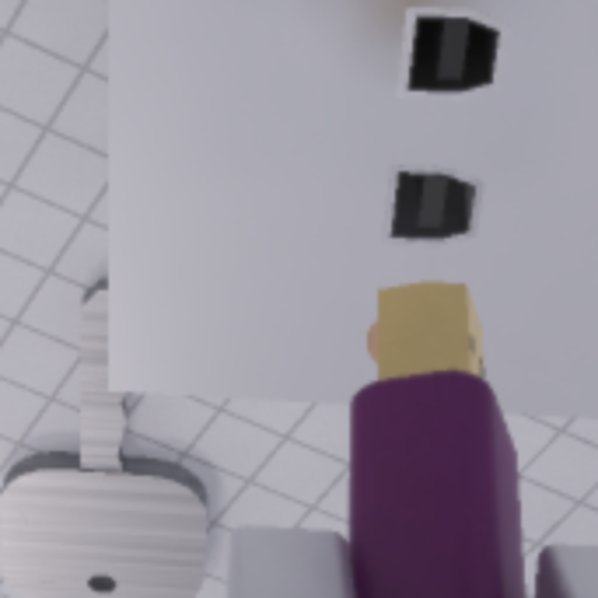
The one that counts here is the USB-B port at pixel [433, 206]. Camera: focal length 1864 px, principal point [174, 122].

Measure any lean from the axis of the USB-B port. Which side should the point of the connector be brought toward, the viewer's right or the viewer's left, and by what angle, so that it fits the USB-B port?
The viewer's left, 2°
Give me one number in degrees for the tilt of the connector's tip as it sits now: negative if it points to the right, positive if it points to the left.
-2°
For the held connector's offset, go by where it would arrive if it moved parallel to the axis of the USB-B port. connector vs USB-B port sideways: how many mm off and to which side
1 mm, left
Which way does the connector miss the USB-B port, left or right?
left
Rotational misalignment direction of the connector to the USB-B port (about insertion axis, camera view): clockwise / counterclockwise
counterclockwise
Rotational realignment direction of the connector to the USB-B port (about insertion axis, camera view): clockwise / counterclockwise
clockwise
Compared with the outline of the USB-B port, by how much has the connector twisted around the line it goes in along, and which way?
Anticlockwise, 20°.
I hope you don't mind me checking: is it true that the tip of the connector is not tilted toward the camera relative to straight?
No
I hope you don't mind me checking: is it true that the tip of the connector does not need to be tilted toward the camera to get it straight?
Yes
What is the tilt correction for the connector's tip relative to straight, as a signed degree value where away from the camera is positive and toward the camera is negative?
+8°
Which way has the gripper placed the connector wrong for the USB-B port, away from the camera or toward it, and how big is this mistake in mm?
Toward the camera, 7 mm.
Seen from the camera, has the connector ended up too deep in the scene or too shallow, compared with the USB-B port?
Too shallow
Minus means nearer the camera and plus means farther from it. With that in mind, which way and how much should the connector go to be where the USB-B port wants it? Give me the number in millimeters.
+7 mm
